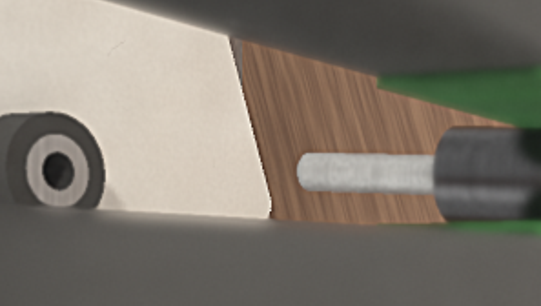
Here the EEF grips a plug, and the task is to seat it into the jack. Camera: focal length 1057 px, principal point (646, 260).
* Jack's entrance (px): (58, 171)
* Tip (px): (305, 171)
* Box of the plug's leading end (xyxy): [296, 158, 313, 184]
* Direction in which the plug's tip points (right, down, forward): [-0.95, -0.05, 0.32]
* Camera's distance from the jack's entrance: 13.7 cm
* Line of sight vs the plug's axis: 53°
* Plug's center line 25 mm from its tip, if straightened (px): (523, 165)
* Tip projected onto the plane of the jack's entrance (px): (70, 178)
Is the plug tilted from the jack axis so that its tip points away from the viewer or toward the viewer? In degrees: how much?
Away, 1°
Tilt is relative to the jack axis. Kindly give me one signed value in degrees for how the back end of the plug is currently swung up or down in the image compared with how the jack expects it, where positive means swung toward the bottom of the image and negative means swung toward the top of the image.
+3°
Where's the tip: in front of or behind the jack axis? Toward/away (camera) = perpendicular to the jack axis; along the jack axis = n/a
Behind
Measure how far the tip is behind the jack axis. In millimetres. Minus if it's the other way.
1.6
